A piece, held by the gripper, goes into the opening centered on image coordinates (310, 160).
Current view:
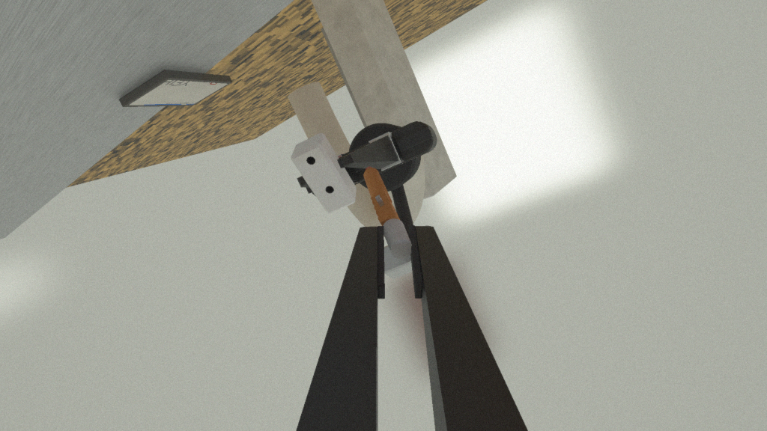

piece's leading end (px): (369, 170)
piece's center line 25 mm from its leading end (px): (377, 189)
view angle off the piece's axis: 21 degrees
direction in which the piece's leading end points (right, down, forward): [-0.16, -0.43, 0.89]
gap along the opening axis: 23.2 mm
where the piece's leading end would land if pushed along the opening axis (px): (370, 150)
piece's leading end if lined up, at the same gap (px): (304, 181)
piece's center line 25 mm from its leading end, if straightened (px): (368, 196)
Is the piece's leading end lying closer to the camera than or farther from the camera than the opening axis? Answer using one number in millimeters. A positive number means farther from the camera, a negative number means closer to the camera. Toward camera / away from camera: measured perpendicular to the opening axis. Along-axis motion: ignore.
-12.6
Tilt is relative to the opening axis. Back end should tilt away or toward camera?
away
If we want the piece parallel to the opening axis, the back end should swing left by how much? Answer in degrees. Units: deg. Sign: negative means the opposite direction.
7
